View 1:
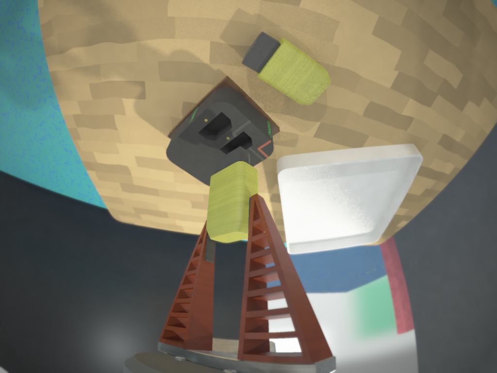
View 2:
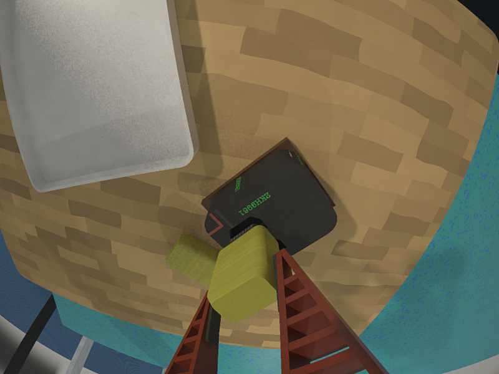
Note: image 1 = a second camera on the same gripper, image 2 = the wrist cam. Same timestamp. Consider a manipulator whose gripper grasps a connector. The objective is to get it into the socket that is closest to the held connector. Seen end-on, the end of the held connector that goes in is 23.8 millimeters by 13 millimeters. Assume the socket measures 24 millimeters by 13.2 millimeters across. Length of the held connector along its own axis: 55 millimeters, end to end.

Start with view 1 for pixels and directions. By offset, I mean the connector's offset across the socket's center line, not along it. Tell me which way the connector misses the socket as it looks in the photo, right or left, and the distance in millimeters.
Left, 1 millimeter
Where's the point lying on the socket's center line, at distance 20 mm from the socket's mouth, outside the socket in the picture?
[235, 165]
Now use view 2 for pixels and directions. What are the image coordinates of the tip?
[248, 239]
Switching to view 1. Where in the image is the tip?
[234, 157]
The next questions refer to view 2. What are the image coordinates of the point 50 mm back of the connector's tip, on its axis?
[245, 293]
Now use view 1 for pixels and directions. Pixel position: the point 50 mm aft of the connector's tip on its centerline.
[231, 229]
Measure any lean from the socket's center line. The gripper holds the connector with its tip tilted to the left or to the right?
The tip is tilted to the left.
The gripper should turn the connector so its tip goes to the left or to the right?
So the tip goes to the right.
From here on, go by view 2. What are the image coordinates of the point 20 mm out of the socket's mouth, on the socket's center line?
[245, 251]
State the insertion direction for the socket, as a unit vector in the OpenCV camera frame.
[0.01, -0.43, 0.90]
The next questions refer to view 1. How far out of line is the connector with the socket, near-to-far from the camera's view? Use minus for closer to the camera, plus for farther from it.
+2 mm
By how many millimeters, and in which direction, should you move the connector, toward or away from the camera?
2 mm toward the camera
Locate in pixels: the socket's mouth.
[237, 146]
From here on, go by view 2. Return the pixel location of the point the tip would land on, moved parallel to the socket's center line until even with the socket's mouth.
[248, 228]
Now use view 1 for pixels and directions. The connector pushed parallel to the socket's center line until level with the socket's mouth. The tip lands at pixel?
[235, 147]
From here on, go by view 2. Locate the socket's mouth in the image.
[246, 230]
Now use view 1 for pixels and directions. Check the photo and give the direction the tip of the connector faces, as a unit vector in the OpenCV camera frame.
[0.00, -0.88, 0.48]
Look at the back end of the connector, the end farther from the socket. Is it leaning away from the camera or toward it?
Away
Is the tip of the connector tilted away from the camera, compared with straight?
No
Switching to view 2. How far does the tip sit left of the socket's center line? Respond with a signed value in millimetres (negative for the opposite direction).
-2
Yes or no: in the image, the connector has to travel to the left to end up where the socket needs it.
Yes
